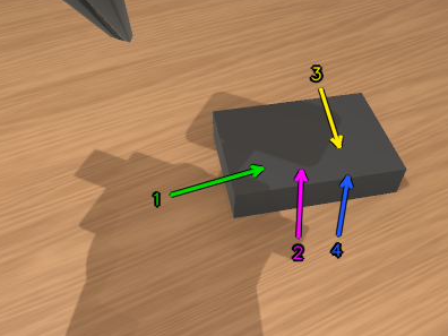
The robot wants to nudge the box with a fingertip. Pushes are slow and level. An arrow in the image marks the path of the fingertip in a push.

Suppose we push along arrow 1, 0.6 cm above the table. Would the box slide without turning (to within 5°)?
Yes
